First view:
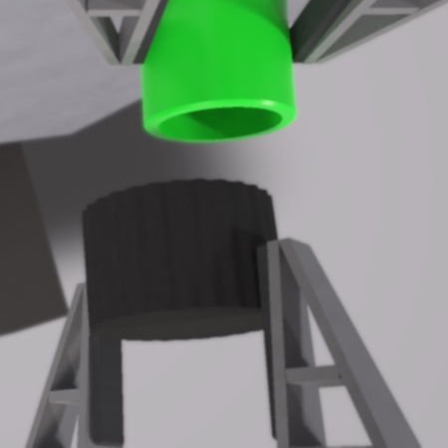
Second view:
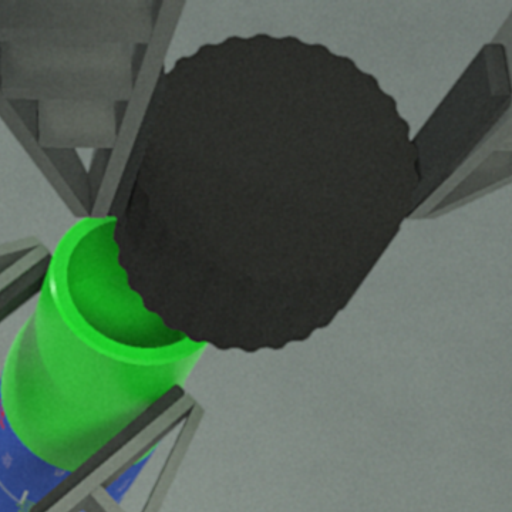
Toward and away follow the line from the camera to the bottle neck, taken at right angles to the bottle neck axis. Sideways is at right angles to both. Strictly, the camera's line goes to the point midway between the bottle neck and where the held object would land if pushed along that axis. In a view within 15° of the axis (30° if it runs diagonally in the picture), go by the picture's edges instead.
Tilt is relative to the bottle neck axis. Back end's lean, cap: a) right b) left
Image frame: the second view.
b

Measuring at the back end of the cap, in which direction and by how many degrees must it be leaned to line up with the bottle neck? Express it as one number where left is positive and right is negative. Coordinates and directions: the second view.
-4°

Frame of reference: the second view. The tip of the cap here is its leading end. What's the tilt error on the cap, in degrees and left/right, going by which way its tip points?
4° right

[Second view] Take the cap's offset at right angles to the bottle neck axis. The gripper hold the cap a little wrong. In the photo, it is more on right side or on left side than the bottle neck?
Right side

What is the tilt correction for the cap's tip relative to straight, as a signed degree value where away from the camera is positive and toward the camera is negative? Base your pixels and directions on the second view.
-7°

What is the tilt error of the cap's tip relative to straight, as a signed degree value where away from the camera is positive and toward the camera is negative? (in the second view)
+7°

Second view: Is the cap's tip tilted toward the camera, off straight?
No.

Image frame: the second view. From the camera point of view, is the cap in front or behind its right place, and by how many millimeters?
Behind, 4.4 mm
